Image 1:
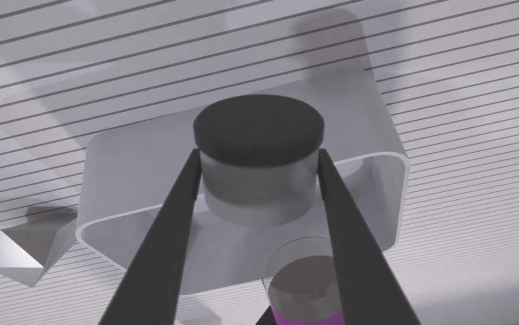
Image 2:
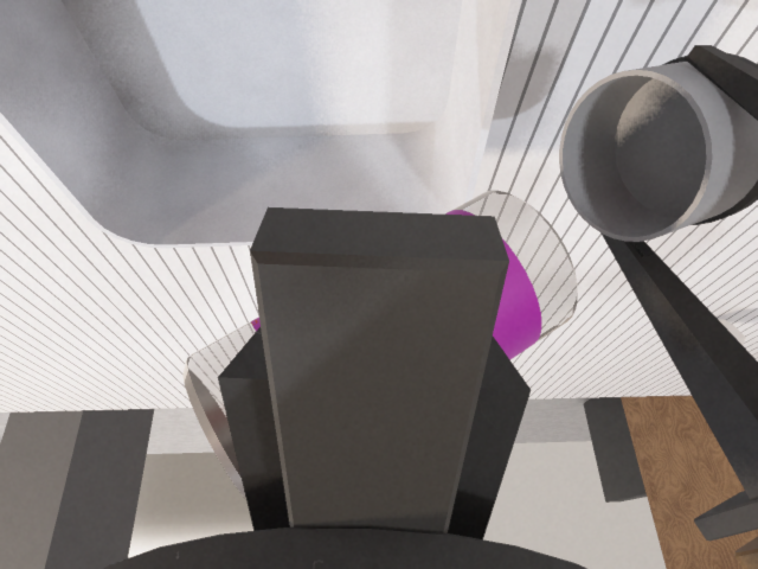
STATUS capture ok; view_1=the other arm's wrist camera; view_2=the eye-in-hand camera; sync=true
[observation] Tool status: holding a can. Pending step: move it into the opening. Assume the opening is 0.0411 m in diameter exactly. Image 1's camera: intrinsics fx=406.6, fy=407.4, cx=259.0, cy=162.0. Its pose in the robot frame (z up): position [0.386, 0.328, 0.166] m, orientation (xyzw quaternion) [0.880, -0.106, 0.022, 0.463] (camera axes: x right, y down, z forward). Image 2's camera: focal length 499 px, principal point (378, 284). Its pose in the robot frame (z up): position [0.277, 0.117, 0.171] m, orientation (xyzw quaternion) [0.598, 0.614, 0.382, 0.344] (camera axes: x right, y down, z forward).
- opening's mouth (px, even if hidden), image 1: (259, 192)
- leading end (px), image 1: (304, 262)
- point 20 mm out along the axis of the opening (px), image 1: (260, 231)
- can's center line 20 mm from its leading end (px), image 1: (315, 298)
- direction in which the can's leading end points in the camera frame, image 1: [-0.27, -0.87, -0.41]
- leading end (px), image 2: (525, 256)
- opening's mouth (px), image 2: (624, 160)
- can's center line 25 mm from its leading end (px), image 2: (446, 303)
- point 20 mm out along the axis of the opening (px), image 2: (570, 174)
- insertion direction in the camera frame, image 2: [0.87, -0.28, 0.42]
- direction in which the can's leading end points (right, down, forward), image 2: [0.84, -0.48, 0.24]
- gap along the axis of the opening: 31 mm
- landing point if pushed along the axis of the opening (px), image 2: (605, 228)
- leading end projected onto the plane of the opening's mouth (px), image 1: (308, 203)
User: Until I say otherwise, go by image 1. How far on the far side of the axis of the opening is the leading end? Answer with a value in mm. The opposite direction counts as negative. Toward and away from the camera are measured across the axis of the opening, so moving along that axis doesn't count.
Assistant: -7
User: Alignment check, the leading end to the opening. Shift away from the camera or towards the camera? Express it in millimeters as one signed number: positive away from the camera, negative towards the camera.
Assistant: 7
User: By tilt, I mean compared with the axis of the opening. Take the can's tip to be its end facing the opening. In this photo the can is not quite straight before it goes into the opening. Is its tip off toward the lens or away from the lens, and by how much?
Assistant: Away from the lens, 4°
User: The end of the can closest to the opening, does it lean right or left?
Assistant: It leans left.
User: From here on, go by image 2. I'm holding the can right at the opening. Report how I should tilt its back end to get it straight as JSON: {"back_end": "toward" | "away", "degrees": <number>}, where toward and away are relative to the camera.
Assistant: {"back_end": "toward", "degrees": 10}
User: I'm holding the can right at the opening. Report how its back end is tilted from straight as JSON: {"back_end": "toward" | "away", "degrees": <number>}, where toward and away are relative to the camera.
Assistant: {"back_end": "away", "degrees": 10}
